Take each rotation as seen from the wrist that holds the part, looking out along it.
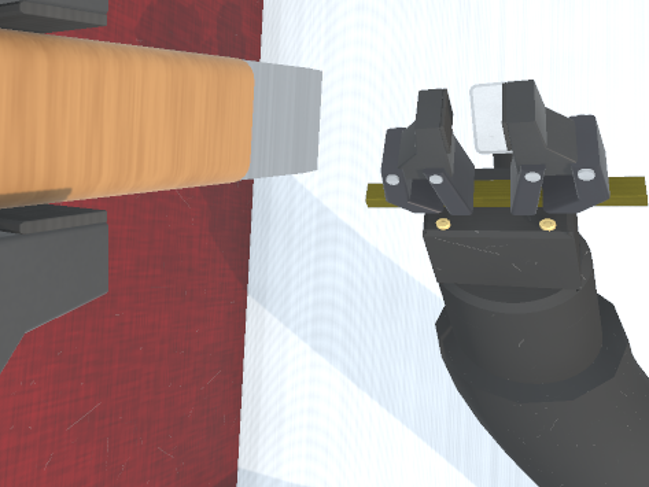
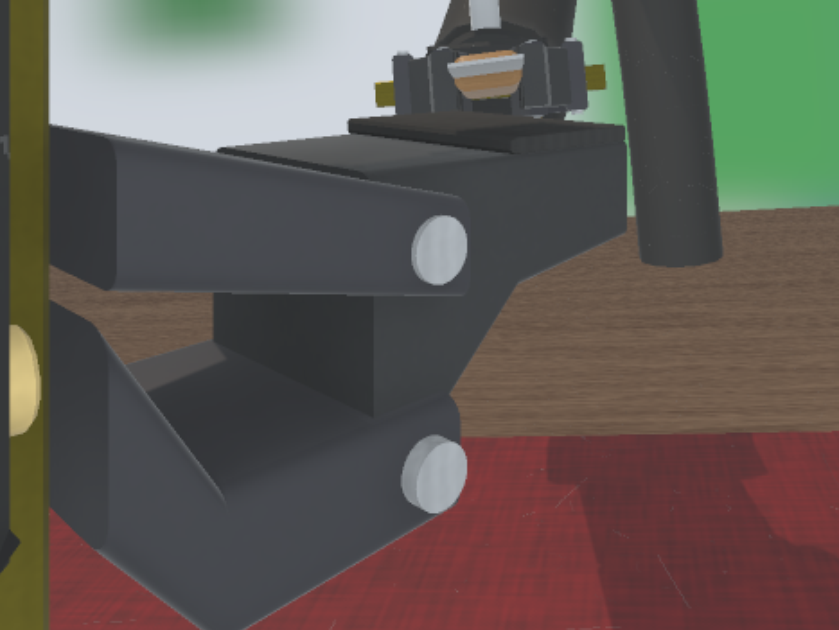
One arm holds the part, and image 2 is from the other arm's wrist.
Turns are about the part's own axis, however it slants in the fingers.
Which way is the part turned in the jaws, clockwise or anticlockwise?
Clockwise

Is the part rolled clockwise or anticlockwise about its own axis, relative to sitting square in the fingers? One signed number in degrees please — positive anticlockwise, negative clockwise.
-3
